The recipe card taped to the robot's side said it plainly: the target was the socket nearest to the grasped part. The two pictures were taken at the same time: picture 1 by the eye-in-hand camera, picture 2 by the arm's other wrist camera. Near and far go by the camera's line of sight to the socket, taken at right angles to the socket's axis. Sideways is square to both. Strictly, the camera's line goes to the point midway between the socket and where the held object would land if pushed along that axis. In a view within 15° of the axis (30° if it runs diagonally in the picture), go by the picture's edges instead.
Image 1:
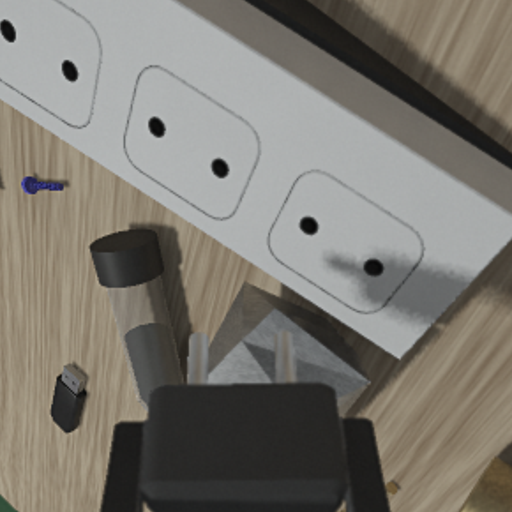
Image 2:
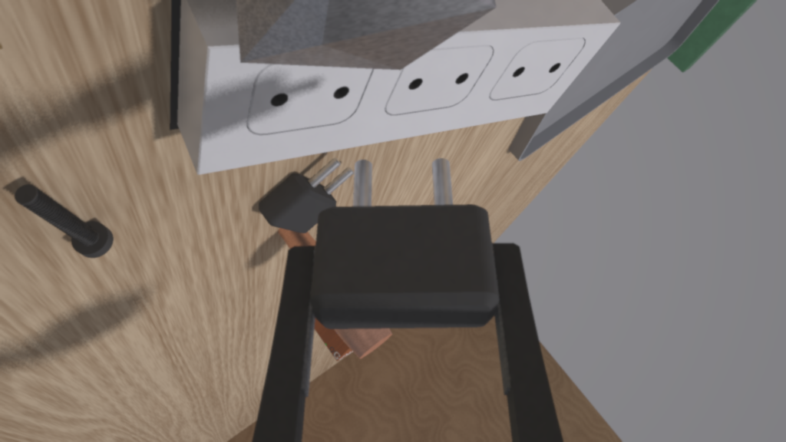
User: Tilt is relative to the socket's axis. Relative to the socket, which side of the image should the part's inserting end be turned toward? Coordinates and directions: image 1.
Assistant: Right
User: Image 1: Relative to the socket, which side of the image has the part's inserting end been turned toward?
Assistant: Left
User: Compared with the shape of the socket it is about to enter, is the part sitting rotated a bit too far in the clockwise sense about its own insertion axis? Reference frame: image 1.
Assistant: No
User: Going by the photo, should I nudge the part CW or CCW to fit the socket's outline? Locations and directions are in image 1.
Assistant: Nudge it 21° CW.
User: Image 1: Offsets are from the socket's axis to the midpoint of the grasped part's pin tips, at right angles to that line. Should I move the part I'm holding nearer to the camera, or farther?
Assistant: I should move it nearer.
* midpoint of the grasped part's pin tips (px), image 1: [241, 336]
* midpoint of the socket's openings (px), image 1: [341, 246]
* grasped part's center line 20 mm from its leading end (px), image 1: [242, 410]
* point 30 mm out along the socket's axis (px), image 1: [296, 311]
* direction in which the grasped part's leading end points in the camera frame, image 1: [0.00, -0.82, 0.57]
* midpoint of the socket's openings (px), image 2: [311, 96]
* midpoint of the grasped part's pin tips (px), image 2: [402, 163]
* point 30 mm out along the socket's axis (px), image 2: [356, 181]
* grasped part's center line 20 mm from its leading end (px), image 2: [403, 230]
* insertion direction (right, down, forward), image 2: [-0.44, -0.82, 0.36]
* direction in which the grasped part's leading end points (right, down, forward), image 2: [0.00, -0.82, 0.57]
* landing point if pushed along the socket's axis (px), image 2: [345, 64]
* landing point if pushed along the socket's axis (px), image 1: [297, 262]
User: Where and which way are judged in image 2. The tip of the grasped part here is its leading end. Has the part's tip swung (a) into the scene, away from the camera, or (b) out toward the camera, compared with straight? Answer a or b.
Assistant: a
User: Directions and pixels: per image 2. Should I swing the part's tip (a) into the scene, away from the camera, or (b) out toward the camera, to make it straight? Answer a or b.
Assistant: b
